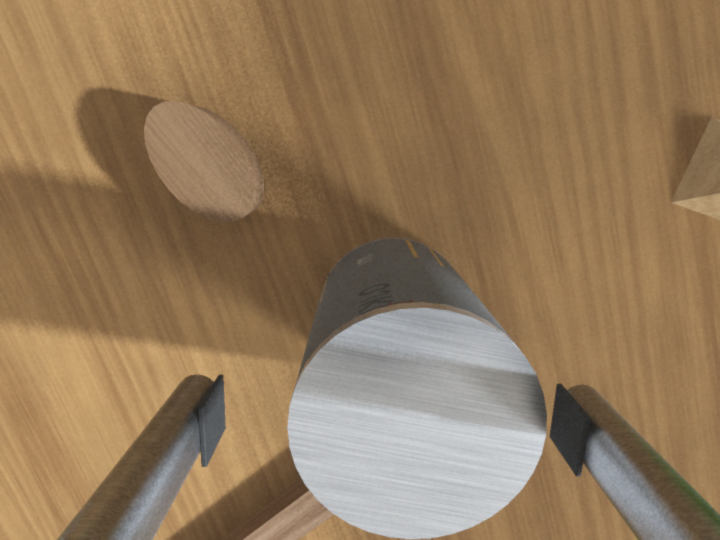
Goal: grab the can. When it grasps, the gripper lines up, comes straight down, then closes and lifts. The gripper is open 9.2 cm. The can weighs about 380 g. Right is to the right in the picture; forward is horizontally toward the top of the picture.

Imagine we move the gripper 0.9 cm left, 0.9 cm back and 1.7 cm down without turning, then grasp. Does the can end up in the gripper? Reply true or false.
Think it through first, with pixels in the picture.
Open fingertips: (214, 400) and (502, 407)
Their height above the table: 9.4 cm
Way in: a finger hits the can at (521, 418).
Answer: false

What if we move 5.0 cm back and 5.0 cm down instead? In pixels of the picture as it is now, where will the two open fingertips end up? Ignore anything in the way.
(267, 450) and (492, 455)

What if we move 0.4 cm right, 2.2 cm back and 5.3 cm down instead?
(276, 383) and (506, 389)

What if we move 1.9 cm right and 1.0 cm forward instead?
(292, 368) and (625, 377)

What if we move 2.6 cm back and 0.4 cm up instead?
(226, 490) and (549, 498)

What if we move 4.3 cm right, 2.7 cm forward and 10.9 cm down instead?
(371, 238) and (558, 243)

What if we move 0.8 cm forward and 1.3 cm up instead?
(207, 398) and (576, 407)
